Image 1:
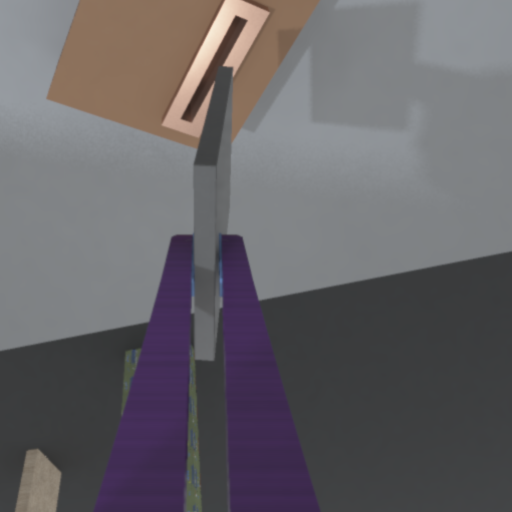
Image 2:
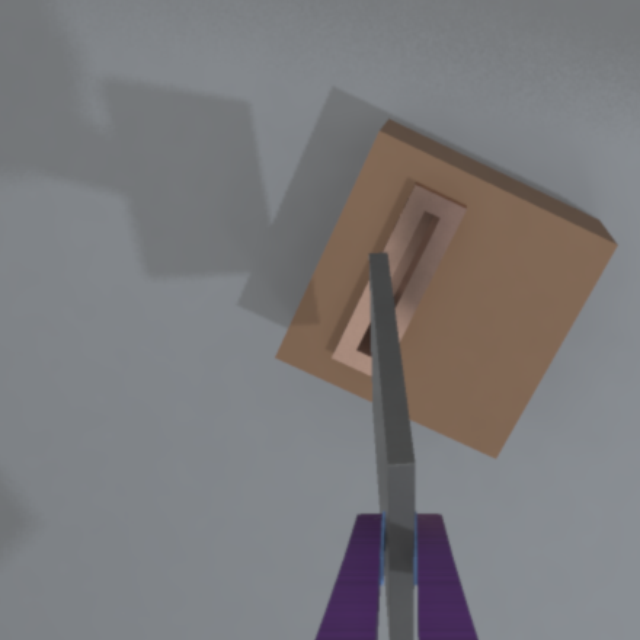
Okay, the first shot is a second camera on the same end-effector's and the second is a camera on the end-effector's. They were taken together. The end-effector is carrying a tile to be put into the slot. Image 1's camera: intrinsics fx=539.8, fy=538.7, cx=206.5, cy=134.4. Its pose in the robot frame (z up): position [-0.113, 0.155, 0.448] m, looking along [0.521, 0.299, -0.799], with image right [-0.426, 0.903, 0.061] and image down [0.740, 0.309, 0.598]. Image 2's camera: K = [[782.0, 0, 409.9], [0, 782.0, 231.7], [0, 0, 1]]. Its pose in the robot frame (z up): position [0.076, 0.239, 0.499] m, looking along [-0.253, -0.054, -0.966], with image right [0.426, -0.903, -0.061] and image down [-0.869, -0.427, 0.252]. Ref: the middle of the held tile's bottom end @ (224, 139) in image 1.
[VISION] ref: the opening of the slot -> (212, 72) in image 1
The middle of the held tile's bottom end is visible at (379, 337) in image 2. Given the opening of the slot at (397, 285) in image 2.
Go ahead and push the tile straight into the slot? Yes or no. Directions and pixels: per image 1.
No. Tilt the tile's rear end 7 deg right and 15 deg to the far side, pivoting on its leading end. Turn it 25 deg clockwise, as seen from its rear end. Shift the tile 1.3 mm left and 0.8 mm to the near side. Then push it straight in.
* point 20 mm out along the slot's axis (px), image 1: (215, 97)
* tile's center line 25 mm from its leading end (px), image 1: (220, 169)
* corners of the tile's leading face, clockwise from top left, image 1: (218, 65), (233, 66), (229, 205), (216, 204)
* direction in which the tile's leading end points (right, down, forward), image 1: [0.09, -0.39, 0.92]
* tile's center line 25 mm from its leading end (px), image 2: (385, 393)
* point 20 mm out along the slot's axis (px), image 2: (392, 305)
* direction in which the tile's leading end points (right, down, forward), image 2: [-0.09, -0.47, 0.88]
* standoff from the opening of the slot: 48.1 mm
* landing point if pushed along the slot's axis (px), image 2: (393, 284)
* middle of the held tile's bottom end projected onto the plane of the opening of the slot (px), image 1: (215, 73)
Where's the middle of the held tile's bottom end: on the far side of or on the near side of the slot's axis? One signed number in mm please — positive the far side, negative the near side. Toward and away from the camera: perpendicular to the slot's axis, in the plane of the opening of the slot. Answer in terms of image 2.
-0.3
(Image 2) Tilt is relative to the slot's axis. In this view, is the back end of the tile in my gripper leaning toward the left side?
No
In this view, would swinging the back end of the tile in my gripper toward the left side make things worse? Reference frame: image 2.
No
